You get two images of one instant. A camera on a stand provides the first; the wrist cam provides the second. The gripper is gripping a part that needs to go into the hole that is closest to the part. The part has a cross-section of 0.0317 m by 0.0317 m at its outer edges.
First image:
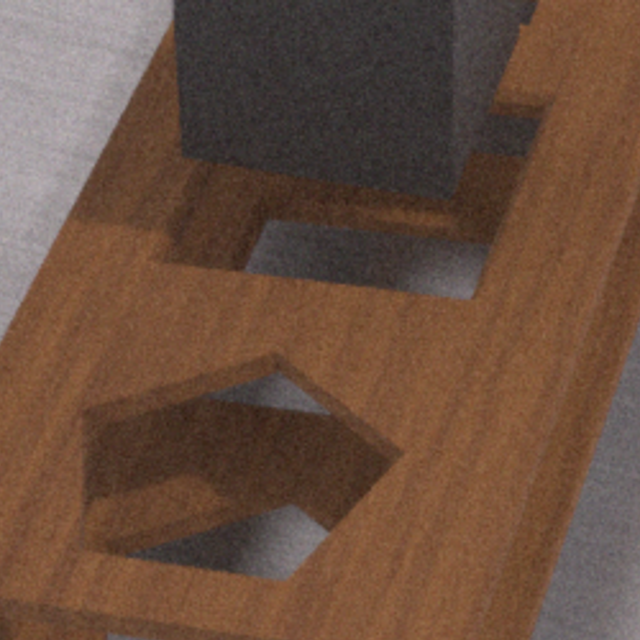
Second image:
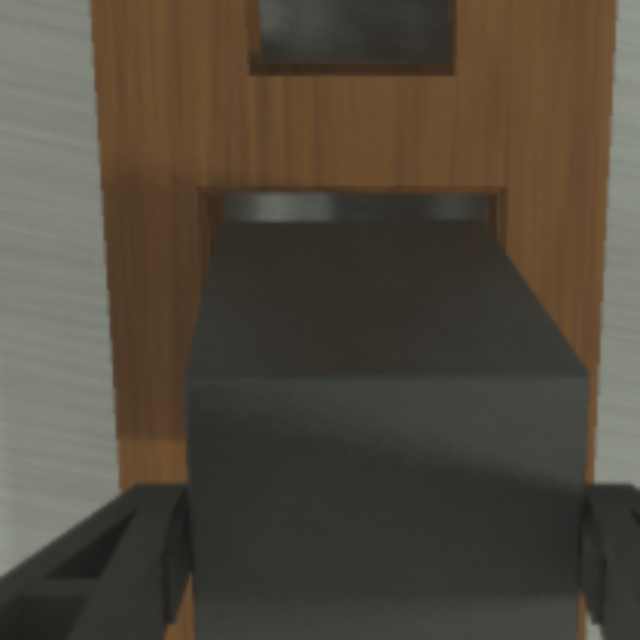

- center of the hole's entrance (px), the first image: [356, 176]
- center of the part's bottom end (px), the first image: [353, 98]
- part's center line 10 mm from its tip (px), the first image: [352, 26]
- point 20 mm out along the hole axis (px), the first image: [344, 34]
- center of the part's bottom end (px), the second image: [352, 348]
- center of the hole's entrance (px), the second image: [353, 337]
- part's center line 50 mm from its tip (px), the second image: [373, 475]
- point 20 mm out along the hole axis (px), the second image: [350, 377]
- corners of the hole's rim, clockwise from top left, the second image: [206, 194], [499, 194], [492, 472], [216, 472]
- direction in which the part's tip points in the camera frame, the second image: [-0.06, -0.35, 0.94]
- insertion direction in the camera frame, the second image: [0.00, -0.35, 0.94]
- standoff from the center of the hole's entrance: 10.3 mm
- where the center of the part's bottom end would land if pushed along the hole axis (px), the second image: [353, 328]
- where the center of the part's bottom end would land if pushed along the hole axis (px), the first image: [359, 170]
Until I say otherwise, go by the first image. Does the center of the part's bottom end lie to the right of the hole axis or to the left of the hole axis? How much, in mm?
right, 0.4 mm
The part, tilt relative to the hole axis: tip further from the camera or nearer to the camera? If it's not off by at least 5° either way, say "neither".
neither
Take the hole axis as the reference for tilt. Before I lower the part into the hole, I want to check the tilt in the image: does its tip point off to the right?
No
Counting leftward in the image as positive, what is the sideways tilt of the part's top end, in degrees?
-3.2°
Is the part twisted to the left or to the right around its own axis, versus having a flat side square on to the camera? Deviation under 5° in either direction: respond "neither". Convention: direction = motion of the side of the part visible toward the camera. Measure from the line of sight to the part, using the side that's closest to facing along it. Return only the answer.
left
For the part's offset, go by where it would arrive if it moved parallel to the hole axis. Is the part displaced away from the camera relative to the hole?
Yes
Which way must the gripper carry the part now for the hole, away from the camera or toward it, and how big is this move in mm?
Toward the camera, 1.2 mm.
